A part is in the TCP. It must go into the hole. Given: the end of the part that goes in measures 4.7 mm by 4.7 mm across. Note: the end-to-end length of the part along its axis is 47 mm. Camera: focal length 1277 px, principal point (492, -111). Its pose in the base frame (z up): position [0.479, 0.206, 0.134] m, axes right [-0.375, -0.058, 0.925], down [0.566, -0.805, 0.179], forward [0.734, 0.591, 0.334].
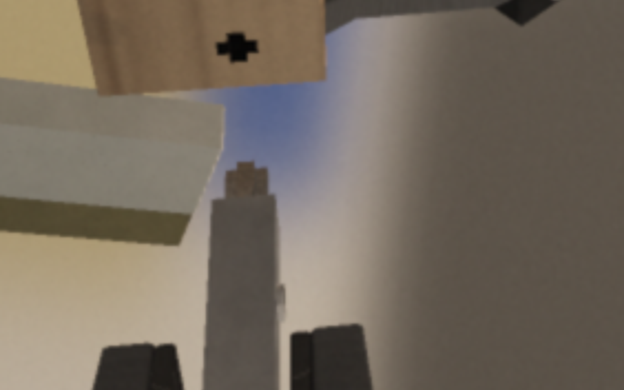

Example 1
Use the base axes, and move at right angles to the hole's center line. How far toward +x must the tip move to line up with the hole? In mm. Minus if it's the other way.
-2.8
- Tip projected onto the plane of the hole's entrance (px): (251, 67)

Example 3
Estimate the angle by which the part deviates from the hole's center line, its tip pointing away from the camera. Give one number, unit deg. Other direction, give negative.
-4

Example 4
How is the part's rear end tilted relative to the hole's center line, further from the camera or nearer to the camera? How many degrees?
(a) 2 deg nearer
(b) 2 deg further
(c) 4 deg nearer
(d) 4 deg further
d

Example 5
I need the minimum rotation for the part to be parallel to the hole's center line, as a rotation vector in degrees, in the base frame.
[1, 0, -4]
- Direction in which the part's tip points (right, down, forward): [-0.12, -0.65, 0.75]

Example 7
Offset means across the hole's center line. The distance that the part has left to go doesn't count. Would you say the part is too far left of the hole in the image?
No

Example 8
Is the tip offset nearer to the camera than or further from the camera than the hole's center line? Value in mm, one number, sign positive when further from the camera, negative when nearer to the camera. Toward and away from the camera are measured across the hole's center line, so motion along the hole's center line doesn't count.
3.4

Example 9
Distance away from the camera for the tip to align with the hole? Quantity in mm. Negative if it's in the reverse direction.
-3.4

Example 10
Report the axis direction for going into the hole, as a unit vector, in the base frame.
[0.29, 0.96, 0.04]

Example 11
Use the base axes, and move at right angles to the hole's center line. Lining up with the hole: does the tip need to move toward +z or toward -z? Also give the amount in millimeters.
2.5 mm -z
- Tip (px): (247, 173)
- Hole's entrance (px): (237, 47)
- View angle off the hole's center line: 44 deg

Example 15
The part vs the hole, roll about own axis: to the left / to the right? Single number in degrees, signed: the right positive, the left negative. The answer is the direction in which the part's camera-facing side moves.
0
